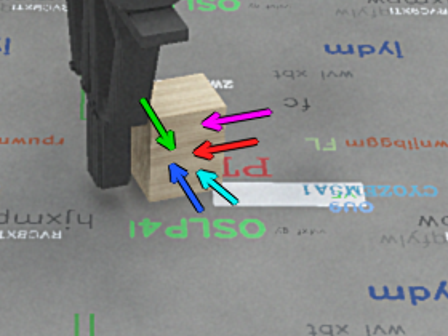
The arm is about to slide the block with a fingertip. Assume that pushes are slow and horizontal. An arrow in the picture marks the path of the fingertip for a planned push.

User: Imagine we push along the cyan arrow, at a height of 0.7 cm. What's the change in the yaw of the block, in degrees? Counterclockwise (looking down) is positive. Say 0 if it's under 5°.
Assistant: 23
